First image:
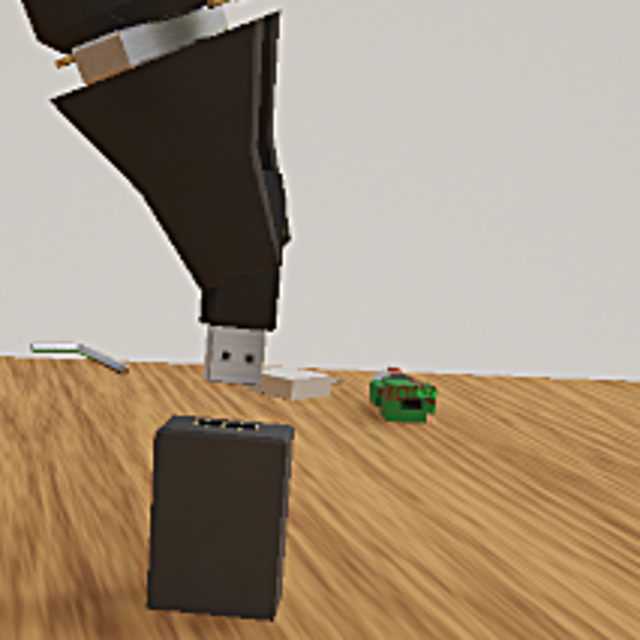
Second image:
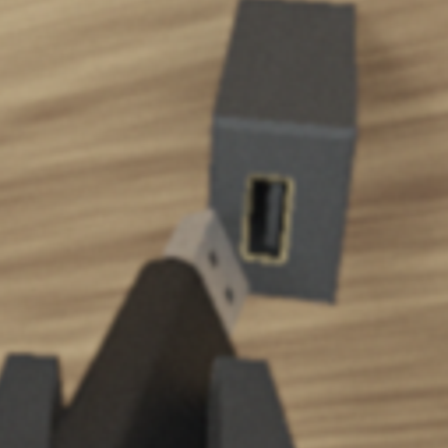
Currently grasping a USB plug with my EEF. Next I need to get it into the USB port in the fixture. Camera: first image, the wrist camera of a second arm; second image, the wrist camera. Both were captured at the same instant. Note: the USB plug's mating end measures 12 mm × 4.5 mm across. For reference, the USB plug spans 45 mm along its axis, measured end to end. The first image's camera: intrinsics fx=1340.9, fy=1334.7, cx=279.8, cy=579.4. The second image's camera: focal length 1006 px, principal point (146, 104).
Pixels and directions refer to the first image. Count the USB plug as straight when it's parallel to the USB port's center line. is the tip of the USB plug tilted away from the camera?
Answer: no

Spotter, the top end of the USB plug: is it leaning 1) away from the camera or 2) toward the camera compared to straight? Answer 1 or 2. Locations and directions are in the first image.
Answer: 1

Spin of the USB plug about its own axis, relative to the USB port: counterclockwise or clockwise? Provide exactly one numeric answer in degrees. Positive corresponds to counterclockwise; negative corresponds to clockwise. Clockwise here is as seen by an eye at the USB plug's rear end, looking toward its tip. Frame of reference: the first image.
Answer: +25

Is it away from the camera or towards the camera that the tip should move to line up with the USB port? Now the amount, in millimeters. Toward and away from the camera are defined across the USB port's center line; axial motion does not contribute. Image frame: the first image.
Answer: Towards, 5.6 mm

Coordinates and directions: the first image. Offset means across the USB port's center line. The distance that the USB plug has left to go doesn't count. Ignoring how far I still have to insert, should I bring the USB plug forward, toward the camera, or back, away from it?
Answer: I should bring it forward.

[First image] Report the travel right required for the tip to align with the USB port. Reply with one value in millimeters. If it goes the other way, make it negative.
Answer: -0.6

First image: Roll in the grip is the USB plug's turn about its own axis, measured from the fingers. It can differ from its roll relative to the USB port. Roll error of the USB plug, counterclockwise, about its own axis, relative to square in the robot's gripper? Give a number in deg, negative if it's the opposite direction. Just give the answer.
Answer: +26

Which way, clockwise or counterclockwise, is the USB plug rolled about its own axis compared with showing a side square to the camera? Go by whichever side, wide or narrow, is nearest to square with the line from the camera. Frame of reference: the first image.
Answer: Counterclockwise

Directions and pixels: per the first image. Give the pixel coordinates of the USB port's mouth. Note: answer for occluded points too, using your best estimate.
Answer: (226, 425)

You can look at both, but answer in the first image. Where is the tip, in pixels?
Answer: (232, 384)

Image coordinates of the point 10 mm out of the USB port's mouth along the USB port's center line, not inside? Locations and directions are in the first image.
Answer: (229, 378)

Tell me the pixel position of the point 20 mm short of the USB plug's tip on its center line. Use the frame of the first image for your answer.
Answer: (240, 289)

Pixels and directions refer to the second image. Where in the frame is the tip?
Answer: (216, 252)

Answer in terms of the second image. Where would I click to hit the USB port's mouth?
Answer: (266, 219)

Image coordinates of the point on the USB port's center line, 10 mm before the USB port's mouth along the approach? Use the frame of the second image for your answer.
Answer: (261, 267)

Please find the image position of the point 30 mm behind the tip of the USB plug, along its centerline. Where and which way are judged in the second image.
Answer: (138, 430)

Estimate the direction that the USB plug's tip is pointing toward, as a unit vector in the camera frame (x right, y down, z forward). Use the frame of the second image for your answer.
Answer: [0.31, -0.46, 0.83]

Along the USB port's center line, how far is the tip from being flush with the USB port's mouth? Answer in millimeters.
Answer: 8.0 mm

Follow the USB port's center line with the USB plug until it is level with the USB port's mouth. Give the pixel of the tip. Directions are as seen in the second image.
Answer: (223, 214)

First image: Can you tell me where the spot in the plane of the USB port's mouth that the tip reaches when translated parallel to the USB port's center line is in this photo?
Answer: (229, 420)

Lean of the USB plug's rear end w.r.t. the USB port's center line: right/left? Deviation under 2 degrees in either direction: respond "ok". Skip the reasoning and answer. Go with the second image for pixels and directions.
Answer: Left

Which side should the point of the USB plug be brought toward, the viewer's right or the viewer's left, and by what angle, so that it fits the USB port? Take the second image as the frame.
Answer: The viewer's left, 9°
